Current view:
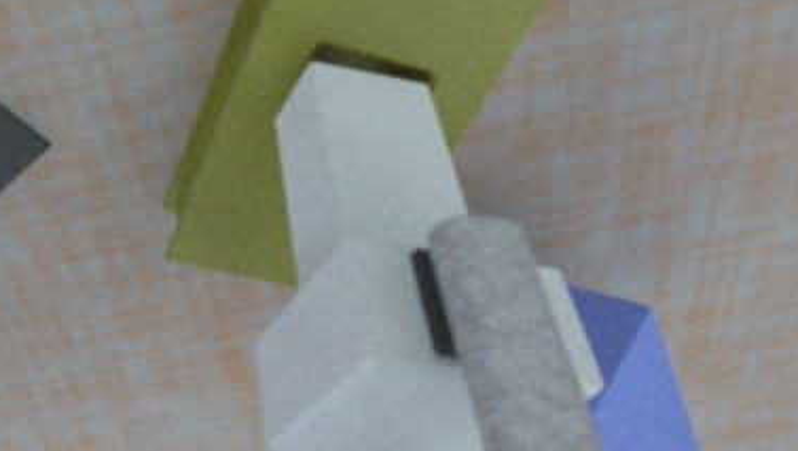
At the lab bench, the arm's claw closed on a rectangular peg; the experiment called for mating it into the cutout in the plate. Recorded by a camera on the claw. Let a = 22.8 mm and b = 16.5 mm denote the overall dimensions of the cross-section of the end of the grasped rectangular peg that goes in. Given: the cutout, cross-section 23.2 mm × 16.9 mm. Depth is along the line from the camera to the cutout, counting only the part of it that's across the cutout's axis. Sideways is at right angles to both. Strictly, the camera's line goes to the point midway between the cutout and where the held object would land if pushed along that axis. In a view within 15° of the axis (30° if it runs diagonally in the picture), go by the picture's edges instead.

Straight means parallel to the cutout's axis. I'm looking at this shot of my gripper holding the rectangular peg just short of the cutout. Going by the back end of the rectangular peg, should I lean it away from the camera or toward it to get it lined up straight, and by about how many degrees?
Toward the camera, 15.1°
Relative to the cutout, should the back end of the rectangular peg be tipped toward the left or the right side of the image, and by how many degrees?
Toward the right side, 9.3 degrees
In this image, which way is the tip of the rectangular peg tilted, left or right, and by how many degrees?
Right, 9.3 degrees
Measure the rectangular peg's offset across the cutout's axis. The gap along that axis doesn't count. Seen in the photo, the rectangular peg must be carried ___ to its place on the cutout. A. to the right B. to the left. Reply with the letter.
A
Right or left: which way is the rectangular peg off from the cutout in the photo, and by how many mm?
Left, 1.7 mm
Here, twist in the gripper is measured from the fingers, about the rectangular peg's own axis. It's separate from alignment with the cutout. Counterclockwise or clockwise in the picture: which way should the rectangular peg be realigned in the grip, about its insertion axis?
counterclockwise
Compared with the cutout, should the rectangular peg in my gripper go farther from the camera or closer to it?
It should go farther from the camera.
